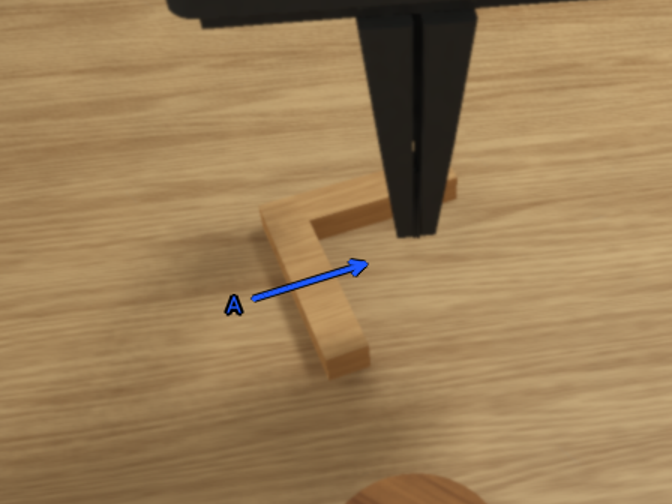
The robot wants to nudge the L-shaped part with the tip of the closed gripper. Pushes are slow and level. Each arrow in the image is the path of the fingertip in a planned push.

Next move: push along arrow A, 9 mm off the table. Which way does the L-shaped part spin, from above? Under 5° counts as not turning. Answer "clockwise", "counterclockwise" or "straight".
counterclockwise
